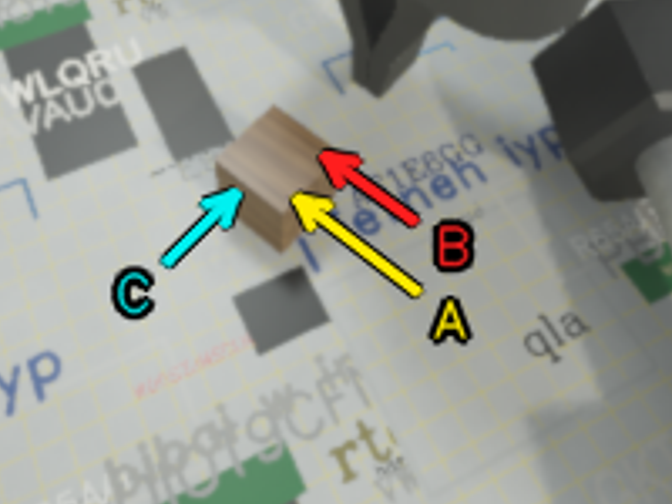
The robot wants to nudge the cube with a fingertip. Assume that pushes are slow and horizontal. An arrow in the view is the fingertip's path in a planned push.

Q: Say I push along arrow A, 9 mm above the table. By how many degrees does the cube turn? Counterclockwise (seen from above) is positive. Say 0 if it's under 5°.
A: 0
